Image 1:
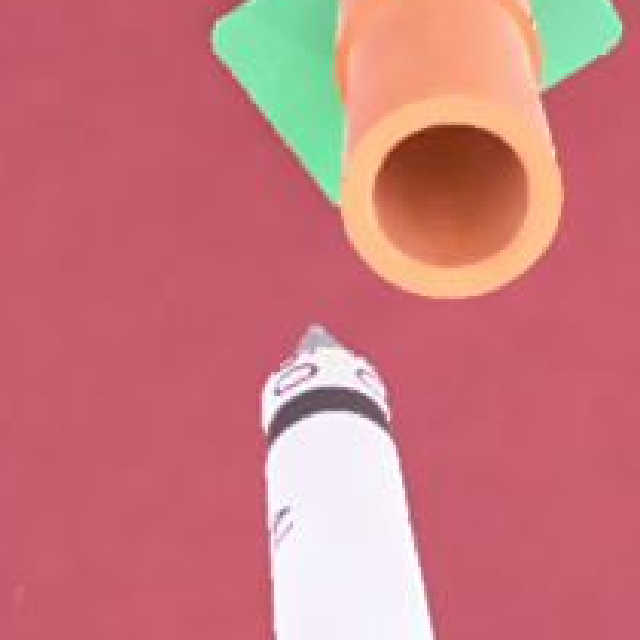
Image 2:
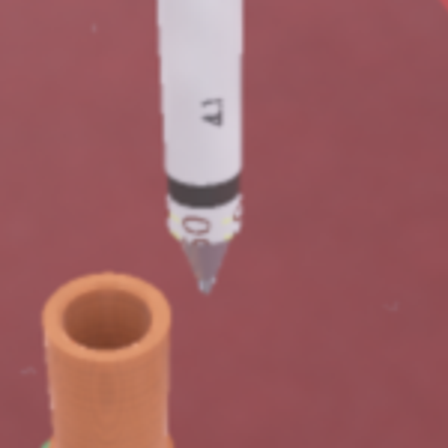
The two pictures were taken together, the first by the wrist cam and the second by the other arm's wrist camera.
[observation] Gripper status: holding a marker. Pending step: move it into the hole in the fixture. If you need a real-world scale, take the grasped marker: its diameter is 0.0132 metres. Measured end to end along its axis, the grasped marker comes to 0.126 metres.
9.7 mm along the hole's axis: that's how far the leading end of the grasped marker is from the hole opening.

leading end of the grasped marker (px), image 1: [315, 329]
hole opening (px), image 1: [451, 200]
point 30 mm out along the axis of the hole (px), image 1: [463, 322]
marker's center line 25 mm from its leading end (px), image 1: [330, 449]
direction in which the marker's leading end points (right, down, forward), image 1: [-0.11, -0.48, 0.87]
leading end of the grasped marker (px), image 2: [206, 291]
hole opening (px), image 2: [106, 315]
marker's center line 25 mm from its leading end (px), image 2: [203, 181]
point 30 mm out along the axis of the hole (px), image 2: [103, 196]
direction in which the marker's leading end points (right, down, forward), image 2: [0.07, 0.80, 0.60]
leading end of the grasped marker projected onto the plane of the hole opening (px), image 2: [203, 327]
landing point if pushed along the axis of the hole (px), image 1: [318, 290]
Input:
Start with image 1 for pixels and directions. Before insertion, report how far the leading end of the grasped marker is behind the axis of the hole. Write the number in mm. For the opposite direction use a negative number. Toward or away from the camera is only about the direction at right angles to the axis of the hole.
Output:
12.1
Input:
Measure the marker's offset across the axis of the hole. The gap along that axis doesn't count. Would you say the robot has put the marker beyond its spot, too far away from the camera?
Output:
Yes
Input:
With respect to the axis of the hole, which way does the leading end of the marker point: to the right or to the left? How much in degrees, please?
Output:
left, 6°
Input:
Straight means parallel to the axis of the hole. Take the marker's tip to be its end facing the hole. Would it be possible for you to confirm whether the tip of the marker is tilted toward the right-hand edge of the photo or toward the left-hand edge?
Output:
It is tilted toward the left-hand edge.
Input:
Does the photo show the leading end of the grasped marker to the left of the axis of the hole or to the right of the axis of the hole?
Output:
left
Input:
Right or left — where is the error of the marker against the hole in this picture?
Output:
Left
